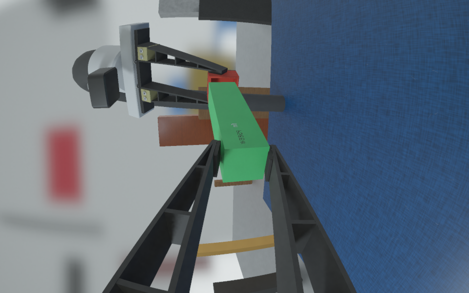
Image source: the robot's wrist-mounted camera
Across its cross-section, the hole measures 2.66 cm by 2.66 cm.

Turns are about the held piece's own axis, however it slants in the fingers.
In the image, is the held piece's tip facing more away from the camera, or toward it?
away
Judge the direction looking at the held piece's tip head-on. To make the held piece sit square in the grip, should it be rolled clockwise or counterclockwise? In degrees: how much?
0.8 degrees clockwise
